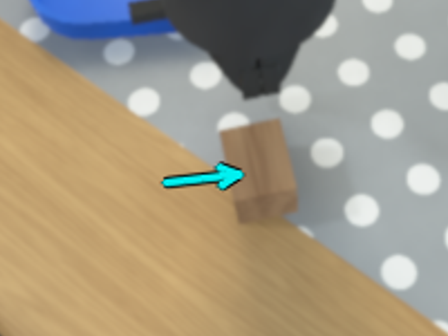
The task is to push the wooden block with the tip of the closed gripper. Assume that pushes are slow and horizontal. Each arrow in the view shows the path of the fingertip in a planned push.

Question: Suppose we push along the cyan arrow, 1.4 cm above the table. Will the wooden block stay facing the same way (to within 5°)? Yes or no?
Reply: Yes
